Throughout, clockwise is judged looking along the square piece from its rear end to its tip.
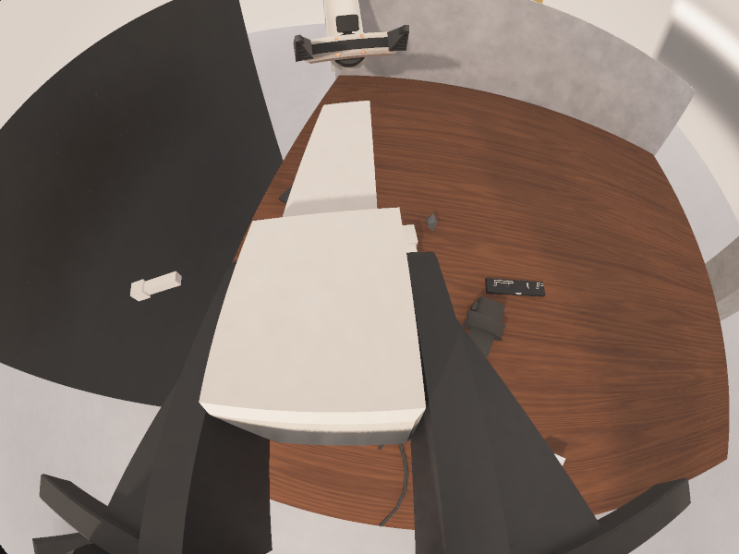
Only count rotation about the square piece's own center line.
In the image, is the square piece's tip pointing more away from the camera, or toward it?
Away
